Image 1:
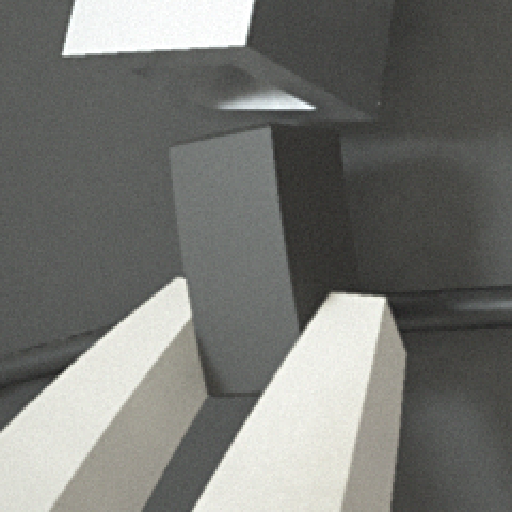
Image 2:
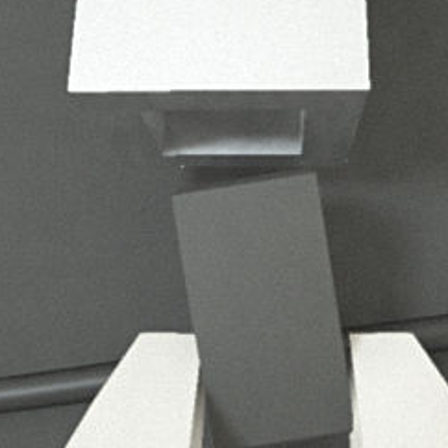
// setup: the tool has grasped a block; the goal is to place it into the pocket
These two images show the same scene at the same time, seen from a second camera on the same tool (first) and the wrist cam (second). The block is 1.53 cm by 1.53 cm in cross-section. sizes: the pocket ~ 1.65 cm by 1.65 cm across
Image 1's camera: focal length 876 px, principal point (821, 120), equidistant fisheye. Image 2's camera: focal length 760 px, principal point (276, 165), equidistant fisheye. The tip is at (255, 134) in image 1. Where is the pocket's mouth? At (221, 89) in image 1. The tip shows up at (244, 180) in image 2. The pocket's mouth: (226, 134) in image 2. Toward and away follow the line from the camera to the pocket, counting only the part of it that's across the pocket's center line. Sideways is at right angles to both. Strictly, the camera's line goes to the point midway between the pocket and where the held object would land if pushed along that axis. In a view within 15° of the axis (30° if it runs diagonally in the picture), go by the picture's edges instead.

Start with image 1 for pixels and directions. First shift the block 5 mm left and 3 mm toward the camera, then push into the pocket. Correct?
No. Swing the block's rear end 14° left and 3° toward the camera, pivoting on its tip. Then make that move, and push it straight in.
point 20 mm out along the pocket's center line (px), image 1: (199, 266)
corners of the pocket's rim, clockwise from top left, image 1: (127, 69), (233, 65), (314, 108), (212, 109)
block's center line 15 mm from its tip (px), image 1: (271, 263)
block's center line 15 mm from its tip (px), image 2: (265, 310)
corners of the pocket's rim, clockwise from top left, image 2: (138, 110), (304, 109), (300, 154), (163, 154)
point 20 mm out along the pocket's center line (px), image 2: (224, 320)
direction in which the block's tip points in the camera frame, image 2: [-0.16, -0.99, 0.05]
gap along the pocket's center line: 4 mm
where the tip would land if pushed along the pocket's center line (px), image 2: (244, 148)
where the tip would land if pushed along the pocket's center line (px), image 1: (259, 102)
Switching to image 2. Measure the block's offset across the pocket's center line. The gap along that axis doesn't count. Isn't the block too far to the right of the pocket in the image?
Yes
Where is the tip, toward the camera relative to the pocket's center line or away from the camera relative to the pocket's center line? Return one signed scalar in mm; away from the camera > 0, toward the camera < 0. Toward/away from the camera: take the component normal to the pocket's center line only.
6
